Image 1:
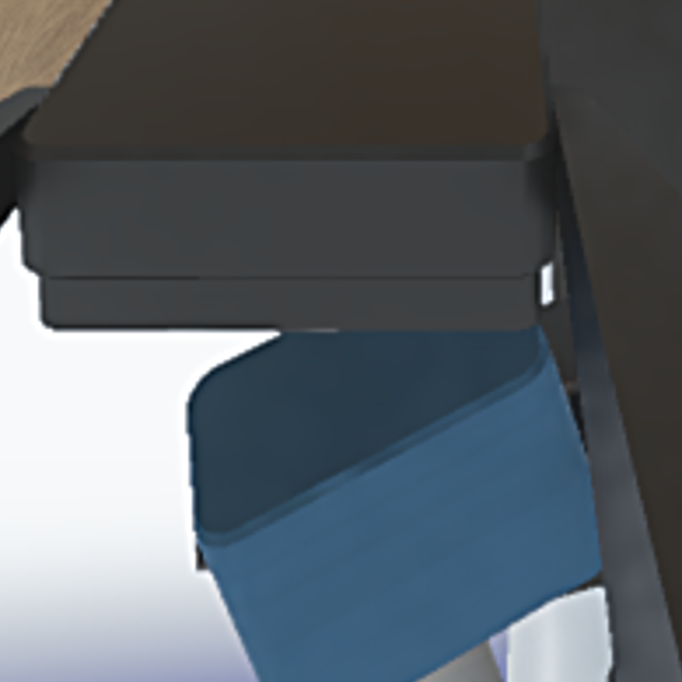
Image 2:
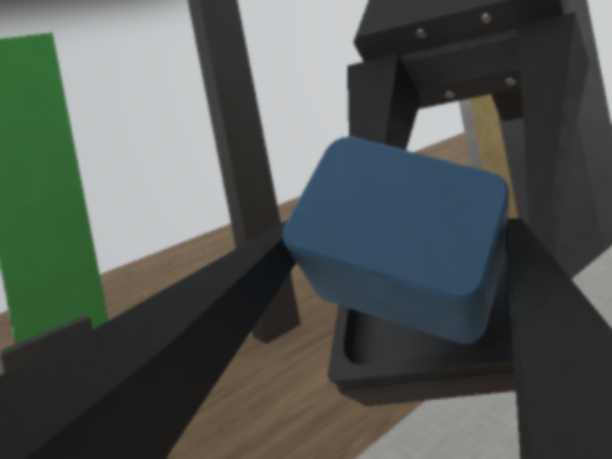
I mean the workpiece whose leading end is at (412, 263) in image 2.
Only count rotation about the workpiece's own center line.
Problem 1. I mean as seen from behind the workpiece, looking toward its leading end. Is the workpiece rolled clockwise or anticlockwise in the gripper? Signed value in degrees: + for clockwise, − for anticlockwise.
16

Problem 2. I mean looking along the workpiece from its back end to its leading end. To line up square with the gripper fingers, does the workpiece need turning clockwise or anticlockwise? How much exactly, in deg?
16° anticlockwise

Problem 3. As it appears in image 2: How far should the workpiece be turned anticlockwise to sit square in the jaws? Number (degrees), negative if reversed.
16

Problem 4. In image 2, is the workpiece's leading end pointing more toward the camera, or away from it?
Away

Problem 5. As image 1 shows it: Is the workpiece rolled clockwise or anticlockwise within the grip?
Anticlockwise
